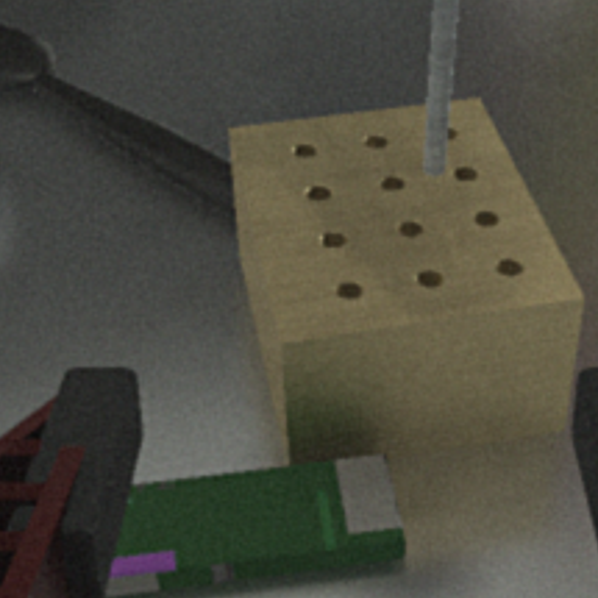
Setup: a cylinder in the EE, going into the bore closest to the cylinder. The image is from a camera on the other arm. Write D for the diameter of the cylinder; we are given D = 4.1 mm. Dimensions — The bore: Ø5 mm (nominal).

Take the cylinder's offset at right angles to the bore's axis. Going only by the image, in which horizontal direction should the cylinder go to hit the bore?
Leftward

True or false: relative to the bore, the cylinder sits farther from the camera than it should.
True
